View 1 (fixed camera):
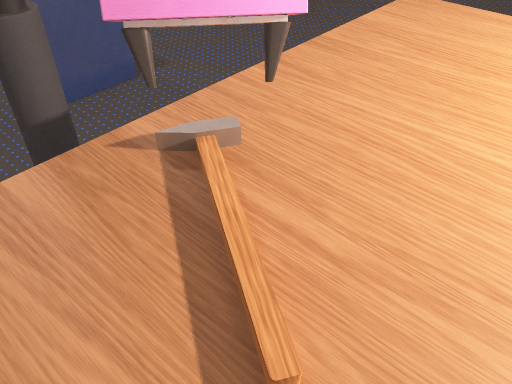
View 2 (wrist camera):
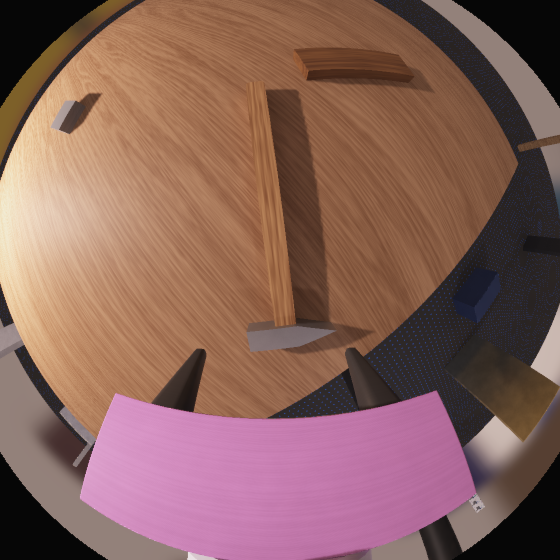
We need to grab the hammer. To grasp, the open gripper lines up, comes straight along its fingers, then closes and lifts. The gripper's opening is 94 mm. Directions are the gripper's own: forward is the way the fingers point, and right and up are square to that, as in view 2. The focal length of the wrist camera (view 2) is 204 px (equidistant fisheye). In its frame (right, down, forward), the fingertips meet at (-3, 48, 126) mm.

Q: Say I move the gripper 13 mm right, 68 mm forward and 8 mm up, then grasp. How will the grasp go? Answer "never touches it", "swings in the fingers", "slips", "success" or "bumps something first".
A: success

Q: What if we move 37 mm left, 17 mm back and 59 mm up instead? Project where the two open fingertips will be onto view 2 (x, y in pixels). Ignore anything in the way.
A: (112, 293) and (300, 295)

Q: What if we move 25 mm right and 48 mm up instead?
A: (231, 293) and (400, 291)

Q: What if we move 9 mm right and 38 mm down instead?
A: (228, 382) and (345, 379)

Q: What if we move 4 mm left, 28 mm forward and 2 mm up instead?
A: (208, 322) and (332, 322)
